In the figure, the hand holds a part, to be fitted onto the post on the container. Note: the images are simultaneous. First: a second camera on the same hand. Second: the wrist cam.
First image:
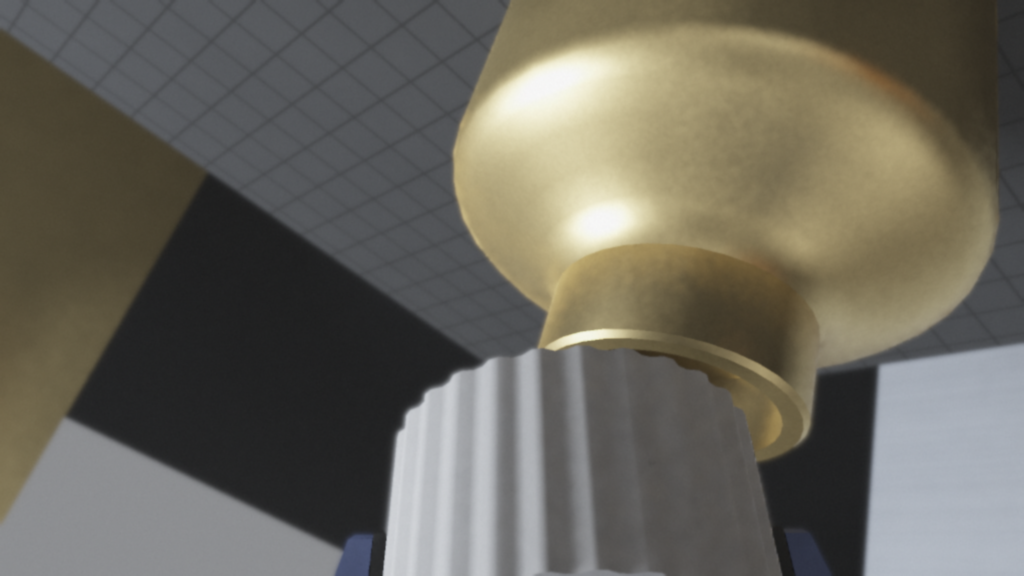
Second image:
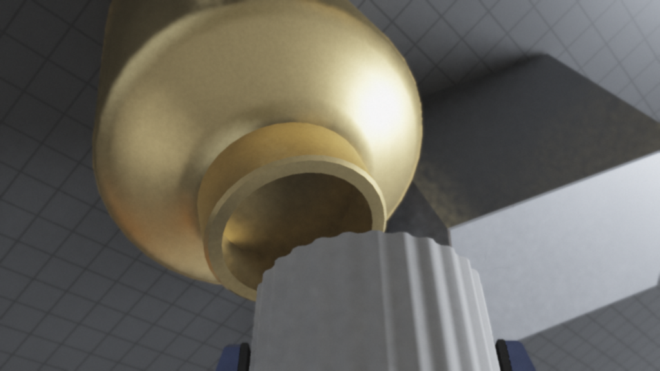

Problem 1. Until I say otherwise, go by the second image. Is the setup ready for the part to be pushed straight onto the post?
No. Swing the part's rear end 18° right and 7° towards the camera, pivoting on its leading end. Move the part 8.4 mm left and 11.2 mm towards the camera. Then slide it straight on.
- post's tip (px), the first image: (664, 407)
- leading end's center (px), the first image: (571, 456)
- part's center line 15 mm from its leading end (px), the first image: (578, 561)
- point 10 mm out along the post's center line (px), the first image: (651, 469)
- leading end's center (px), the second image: (368, 300)
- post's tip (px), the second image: (299, 238)
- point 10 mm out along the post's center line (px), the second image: (311, 267)
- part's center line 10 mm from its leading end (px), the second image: (370, 343)
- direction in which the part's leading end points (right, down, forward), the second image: [0.00, -0.73, 0.69]
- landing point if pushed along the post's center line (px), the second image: (348, 256)
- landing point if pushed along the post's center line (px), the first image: (595, 364)
